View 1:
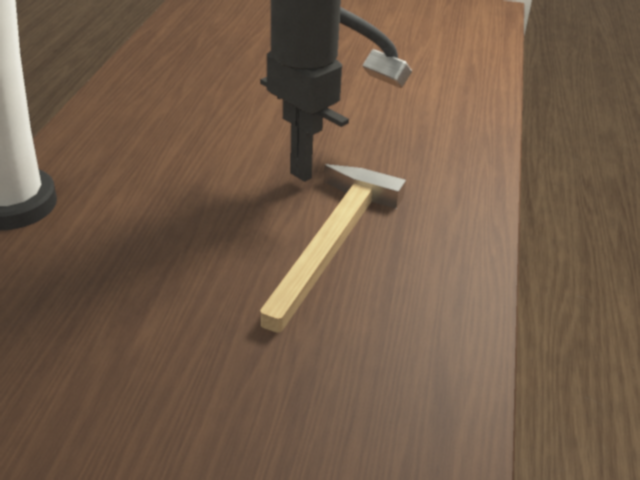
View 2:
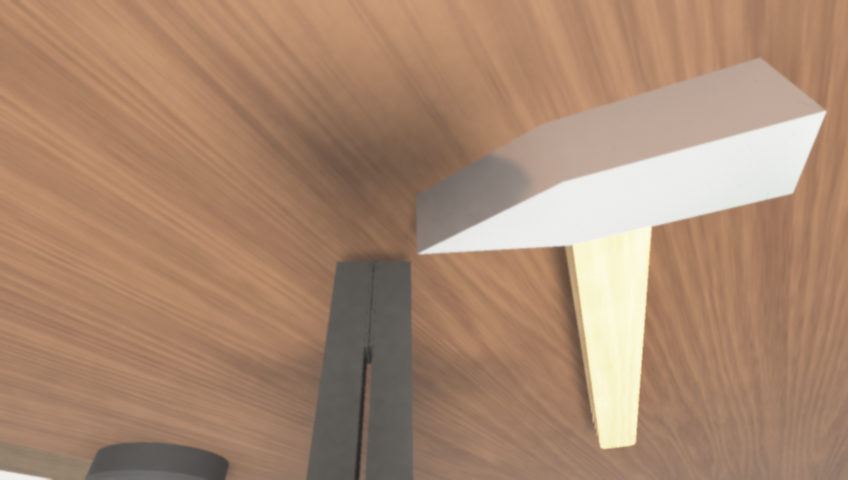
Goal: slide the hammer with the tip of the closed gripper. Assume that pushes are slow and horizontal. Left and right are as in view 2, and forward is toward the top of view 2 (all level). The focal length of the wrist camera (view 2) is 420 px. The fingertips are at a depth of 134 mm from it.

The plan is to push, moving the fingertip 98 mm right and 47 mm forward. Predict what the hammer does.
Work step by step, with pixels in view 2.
The push goes from [375, 271] to [763, 143].
In view 2, it goes mostly right.
The center of mass is at [613, 213].
The push's line passes above the center of mass.
Pushing right, above the center of mass, turns it clockwise.
Answer: It slides, and turns clockwise by about 20° (seen from above).

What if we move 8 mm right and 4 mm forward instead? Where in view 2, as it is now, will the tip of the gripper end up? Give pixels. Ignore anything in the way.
[398, 263]

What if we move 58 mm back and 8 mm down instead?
[387, 339]
